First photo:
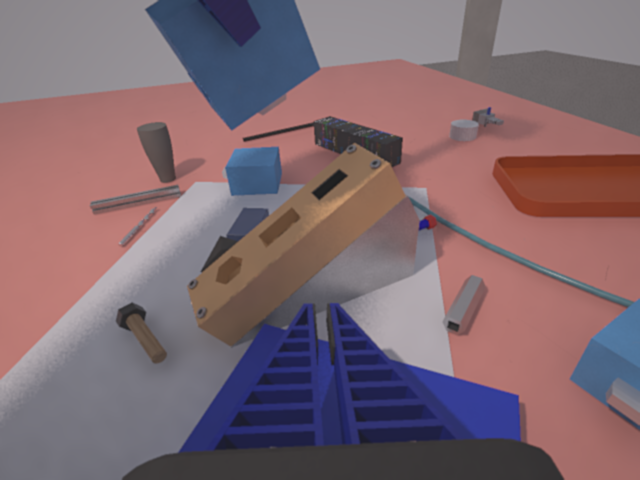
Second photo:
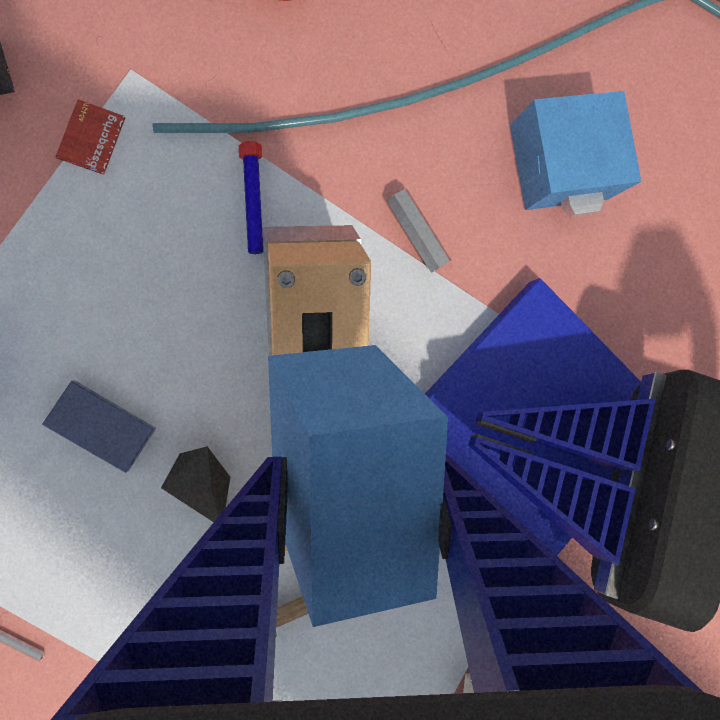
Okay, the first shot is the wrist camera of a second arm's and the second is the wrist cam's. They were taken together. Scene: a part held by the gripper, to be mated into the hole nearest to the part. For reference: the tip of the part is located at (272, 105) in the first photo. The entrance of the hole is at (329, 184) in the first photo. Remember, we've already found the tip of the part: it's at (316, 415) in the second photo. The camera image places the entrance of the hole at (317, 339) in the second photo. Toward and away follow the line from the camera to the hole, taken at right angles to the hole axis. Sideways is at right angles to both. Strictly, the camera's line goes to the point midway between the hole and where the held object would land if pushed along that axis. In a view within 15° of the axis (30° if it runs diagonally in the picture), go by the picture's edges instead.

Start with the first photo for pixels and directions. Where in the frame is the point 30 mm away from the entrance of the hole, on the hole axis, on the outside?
(303, 147)
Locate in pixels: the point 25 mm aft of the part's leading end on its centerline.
(248, 60)
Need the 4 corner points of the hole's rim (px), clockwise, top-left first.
(311, 192), (338, 169), (347, 175), (319, 199)
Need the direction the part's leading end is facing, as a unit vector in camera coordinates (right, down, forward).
[0.34, 0.57, 0.75]
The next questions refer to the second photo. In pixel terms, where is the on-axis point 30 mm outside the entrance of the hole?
(326, 374)
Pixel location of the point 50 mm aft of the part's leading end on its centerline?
(366, 503)
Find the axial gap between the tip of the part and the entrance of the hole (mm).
56.6 mm
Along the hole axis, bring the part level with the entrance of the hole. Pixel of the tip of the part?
(301, 340)
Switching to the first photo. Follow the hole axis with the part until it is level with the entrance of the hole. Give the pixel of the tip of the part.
(324, 180)
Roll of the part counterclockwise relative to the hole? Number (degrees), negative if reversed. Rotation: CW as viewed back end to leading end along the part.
-1
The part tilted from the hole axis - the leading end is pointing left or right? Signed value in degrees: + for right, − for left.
-6
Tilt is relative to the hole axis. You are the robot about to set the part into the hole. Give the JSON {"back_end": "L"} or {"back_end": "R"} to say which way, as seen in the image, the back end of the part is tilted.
{"back_end": "R"}
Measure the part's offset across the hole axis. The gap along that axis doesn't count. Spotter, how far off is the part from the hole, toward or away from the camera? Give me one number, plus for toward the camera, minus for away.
-6.3 mm
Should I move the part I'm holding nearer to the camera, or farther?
I should move it nearer.
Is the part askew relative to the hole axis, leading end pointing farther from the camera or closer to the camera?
farther
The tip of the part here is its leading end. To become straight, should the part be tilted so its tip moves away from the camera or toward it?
It should be tilted so its tip moves toward the camera.
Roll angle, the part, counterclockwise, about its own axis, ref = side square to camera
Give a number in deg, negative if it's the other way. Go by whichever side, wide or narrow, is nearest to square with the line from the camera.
11
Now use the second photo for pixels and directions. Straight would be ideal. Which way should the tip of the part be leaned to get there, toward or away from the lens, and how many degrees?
Toward the lens, 4°
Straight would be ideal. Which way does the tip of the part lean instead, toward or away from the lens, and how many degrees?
Away from the lens, 4°
